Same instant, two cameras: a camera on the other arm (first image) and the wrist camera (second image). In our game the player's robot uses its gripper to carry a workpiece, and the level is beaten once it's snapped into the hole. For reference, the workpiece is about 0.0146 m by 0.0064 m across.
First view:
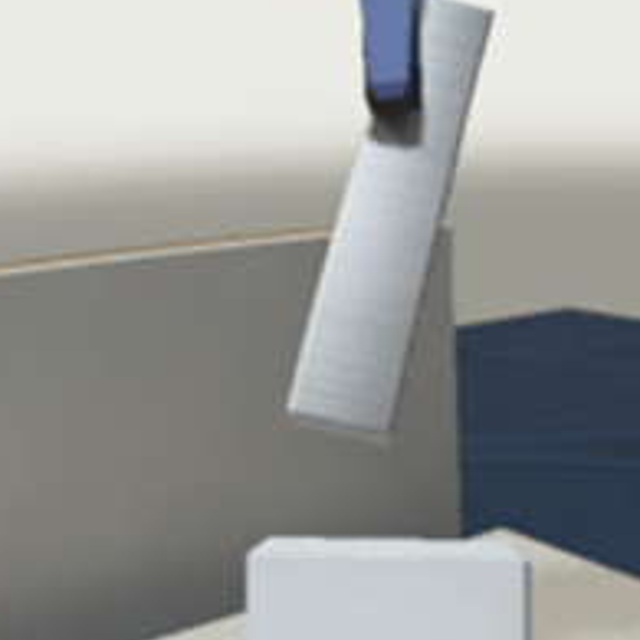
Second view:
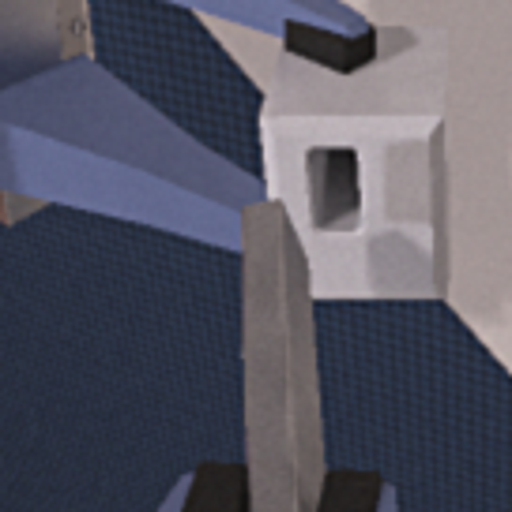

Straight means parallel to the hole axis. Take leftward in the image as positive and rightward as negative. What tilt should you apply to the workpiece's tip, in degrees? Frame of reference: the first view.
-11.0°
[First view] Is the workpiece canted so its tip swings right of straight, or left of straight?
Left
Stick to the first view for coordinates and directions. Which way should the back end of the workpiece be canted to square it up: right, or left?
It should be canted left.
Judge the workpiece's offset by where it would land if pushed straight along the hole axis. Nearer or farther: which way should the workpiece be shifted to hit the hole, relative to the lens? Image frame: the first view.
Farther
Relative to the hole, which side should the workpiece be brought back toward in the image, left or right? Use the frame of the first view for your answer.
Right
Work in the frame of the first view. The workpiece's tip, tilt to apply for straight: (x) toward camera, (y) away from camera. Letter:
y
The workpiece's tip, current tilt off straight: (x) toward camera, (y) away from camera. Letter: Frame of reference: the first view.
x
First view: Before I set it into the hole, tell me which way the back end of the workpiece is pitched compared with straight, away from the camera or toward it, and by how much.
Away from the camera by 5.8°
